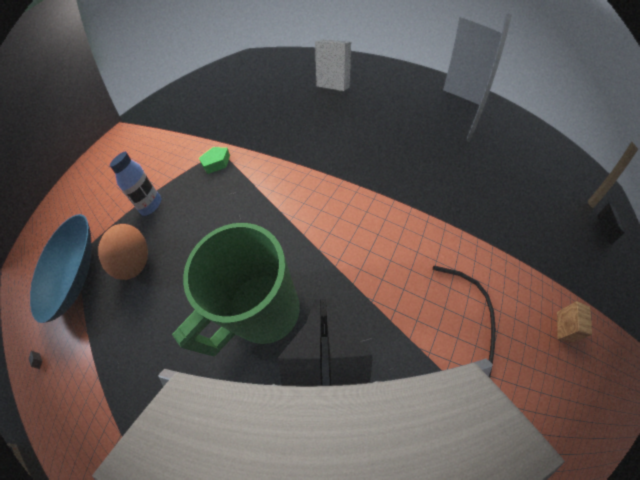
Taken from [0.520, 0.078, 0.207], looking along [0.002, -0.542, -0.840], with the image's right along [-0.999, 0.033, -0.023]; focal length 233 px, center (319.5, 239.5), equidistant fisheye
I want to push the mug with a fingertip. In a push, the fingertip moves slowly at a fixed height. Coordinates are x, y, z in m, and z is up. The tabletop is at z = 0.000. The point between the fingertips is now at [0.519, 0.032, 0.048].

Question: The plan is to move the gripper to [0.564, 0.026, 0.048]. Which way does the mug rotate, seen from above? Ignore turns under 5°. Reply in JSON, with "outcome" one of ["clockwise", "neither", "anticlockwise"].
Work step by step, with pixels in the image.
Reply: The push goes from [323, 308] to [262, 300].
In the image, it goes mostly left.
The center of mass is at [246, 300]. Projected to the push's height, it's at [242, 295].
The push's line passes through the center of mass.
Pushing left, through the center of mass, slides it with almost no turn.
Answer: {"outcome": "neither"}

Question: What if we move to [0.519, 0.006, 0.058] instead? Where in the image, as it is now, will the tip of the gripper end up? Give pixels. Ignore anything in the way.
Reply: [322, 269]

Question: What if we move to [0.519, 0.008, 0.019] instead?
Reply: [322, 290]

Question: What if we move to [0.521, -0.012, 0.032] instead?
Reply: [319, 263]

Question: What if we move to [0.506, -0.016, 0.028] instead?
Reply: [336, 260]
